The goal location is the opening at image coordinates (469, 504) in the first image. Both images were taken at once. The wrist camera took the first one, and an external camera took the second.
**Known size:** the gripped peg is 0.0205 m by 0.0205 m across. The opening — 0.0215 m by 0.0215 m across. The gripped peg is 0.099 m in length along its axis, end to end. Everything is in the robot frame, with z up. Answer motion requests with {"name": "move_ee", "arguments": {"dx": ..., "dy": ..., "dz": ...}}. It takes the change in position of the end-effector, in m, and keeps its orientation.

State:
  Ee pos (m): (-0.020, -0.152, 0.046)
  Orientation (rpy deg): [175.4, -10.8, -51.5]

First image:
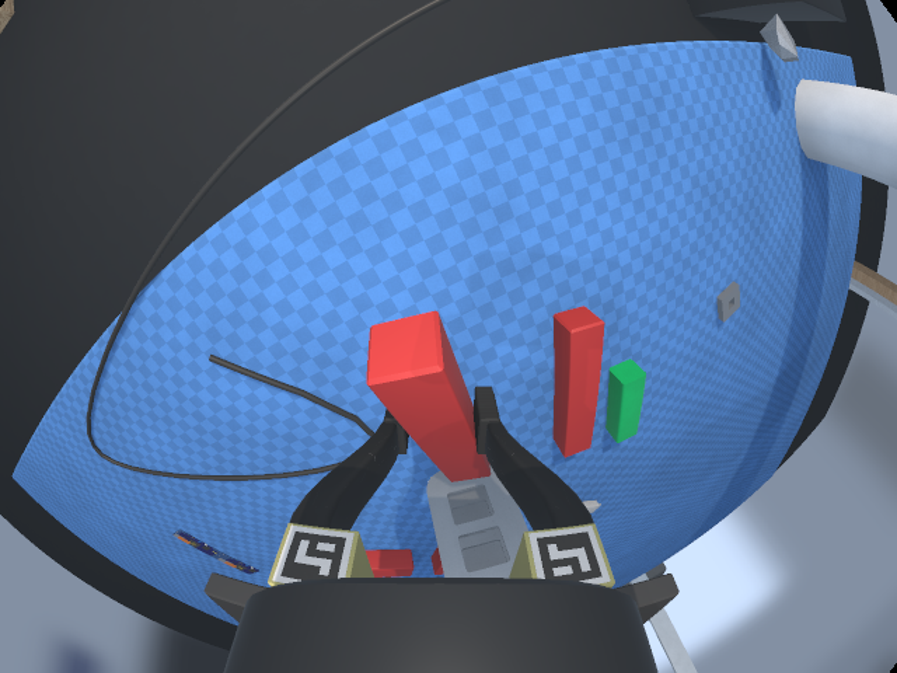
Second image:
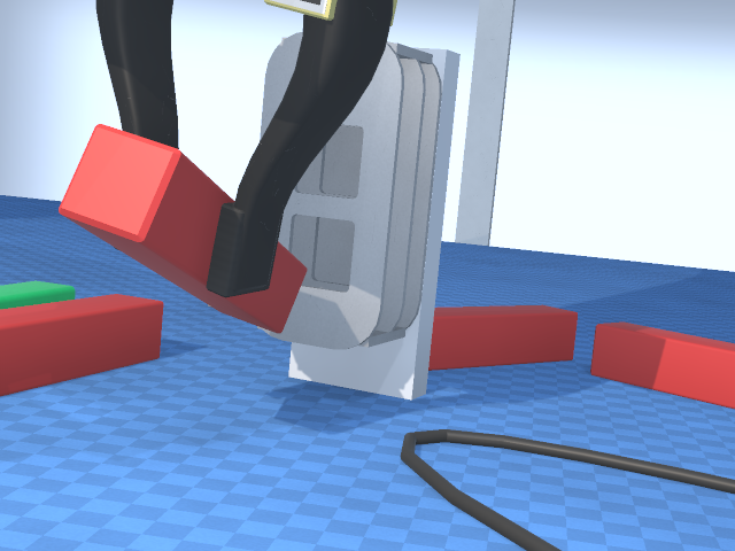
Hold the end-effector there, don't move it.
{"name": "move_ee", "arguments": {"dx": 0.000, "dy": 0.000, "dz": 0.000}}
